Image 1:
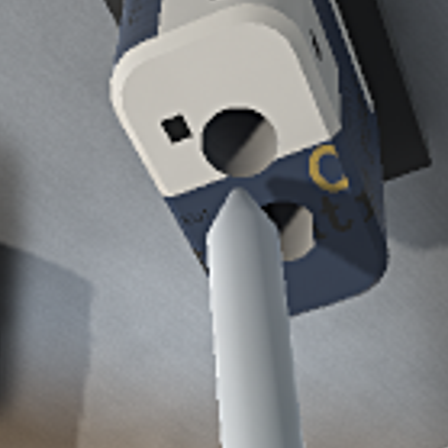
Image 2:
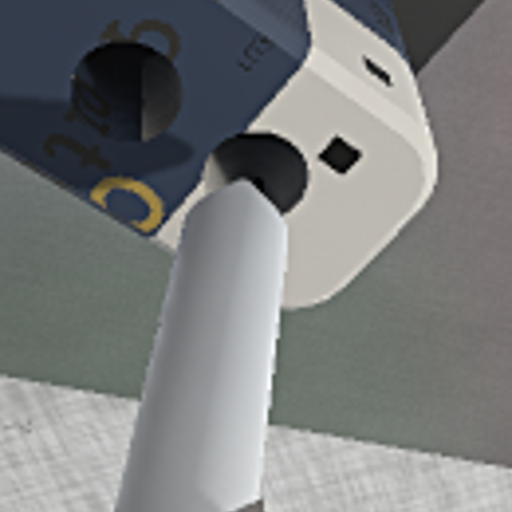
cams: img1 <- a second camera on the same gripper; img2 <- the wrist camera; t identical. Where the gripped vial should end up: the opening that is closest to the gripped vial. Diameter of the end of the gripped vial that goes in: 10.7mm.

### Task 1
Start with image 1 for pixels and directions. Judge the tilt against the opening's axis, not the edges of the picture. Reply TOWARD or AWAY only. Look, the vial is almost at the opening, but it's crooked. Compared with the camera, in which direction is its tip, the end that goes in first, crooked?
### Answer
TOWARD
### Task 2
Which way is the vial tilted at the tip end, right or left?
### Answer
Left
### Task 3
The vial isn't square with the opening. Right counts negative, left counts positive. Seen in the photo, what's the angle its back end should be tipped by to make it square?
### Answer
5°
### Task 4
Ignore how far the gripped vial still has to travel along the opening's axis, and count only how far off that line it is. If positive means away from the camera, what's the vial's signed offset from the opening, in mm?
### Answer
+4 mm
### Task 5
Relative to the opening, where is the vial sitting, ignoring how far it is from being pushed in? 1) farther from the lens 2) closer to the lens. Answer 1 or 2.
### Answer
1
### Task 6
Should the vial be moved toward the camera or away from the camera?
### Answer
toward the camera
